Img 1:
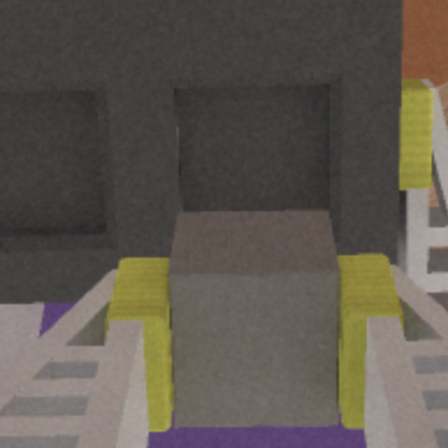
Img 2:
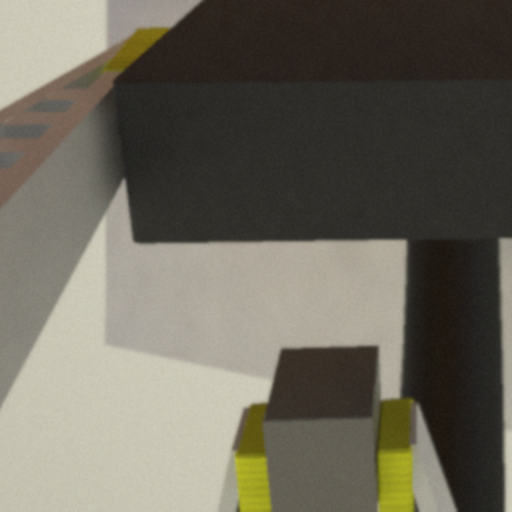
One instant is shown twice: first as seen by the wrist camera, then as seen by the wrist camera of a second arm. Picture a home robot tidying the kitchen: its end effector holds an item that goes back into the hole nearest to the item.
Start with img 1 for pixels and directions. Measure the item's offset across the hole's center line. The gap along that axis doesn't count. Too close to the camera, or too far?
Too far.
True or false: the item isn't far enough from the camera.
False
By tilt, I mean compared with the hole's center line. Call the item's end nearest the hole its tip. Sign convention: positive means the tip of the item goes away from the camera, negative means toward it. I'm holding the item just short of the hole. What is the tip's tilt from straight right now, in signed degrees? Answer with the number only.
2.6
